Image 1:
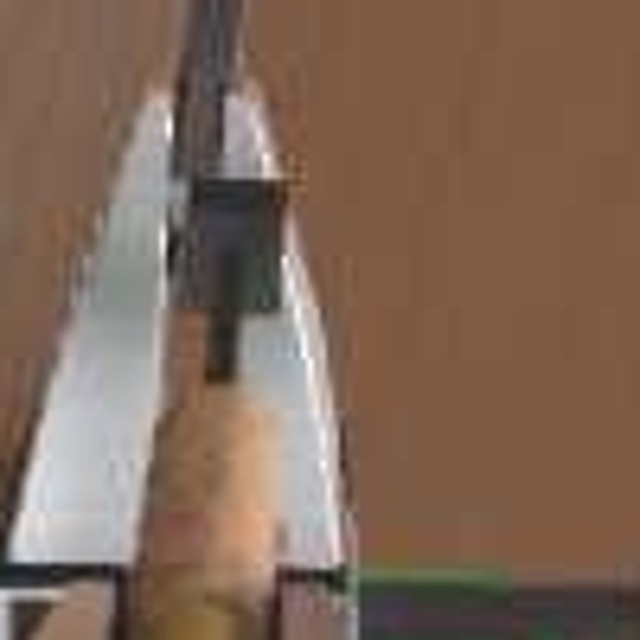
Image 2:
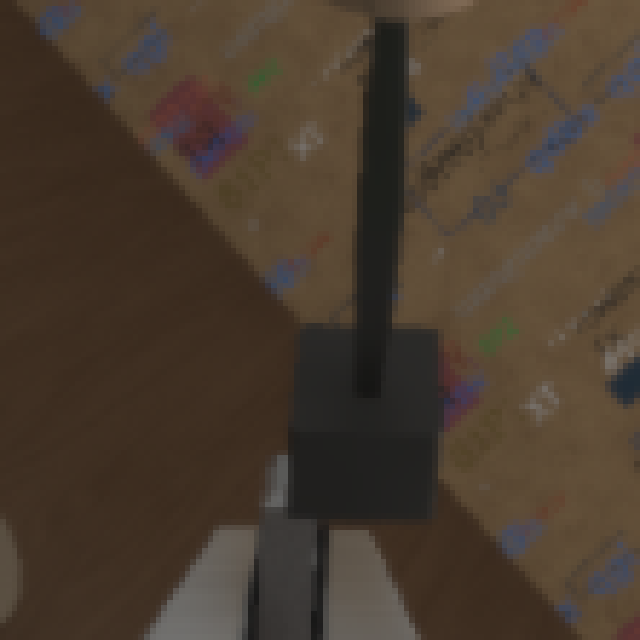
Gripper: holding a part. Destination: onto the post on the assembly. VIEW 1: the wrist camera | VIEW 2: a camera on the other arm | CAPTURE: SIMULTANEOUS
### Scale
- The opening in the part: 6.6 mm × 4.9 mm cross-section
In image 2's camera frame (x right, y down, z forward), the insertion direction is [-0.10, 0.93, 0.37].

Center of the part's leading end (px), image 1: [235, 228]
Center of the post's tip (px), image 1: [189, 210]
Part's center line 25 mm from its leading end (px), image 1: [225, 343]
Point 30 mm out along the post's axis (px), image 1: [169, 336]
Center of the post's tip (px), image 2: [292, 474]
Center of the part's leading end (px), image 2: [362, 464]
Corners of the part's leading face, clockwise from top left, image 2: [295, 408], [433, 411], [435, 524], [284, 522]
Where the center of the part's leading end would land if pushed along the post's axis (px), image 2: [361, 485]
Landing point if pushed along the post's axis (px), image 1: [236, 220]
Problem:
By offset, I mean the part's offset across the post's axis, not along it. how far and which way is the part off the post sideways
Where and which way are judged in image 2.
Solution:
5.5 mm right
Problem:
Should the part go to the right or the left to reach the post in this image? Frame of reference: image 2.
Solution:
The left
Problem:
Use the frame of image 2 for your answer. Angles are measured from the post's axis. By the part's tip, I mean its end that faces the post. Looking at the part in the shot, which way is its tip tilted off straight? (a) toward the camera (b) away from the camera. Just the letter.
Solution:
b
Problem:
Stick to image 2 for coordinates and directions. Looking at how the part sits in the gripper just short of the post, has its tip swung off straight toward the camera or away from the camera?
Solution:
Its tip has swung 2.7° away from the camera.
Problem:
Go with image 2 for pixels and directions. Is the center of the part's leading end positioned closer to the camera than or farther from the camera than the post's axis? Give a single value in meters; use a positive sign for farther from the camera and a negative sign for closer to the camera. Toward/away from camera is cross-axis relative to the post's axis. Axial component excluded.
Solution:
-0.0011
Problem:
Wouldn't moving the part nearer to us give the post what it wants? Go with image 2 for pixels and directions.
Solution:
No
